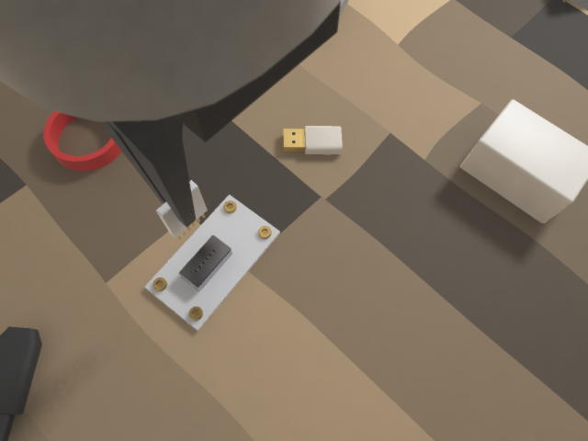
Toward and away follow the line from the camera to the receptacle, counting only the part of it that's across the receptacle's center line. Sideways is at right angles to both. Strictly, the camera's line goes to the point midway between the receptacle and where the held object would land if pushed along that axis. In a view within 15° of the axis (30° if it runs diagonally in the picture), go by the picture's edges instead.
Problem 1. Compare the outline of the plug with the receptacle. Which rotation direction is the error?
Clockwise
